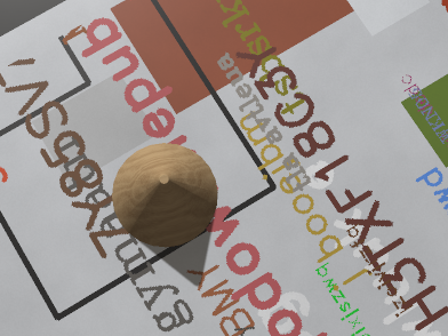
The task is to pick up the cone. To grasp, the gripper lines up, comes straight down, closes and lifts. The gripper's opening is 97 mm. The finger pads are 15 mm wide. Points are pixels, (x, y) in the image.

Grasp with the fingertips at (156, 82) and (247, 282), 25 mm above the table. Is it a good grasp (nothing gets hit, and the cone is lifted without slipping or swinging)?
No
